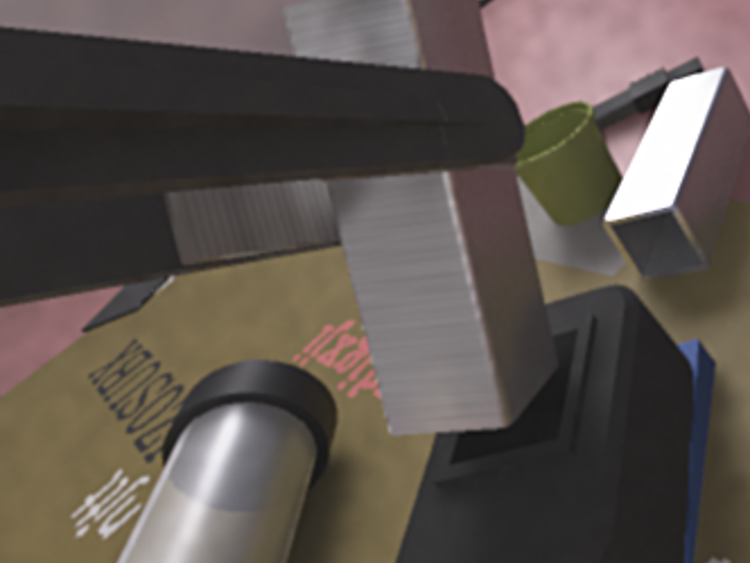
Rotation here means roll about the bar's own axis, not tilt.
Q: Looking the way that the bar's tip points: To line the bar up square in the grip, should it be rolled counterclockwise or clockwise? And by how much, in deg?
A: 9.8 degrees clockwise
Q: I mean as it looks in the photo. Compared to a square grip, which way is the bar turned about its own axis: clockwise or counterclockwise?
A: Counterclockwise
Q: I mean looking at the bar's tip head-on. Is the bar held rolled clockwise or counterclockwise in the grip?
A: Clockwise
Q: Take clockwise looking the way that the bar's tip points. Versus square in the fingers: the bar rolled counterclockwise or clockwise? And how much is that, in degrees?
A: 9.8 degrees counterclockwise
